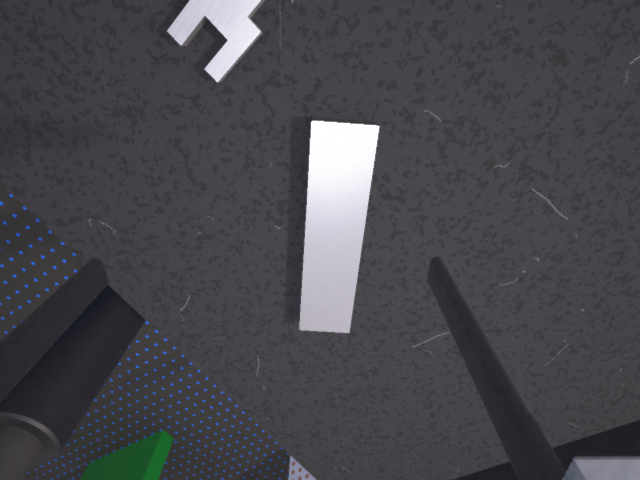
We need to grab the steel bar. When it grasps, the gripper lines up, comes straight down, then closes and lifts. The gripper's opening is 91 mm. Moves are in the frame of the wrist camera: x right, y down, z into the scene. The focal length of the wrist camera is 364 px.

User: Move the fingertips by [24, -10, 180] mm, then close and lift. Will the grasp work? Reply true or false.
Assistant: true

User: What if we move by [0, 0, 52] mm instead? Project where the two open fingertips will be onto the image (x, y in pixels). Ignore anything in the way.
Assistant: [178, 260] and [391, 259]
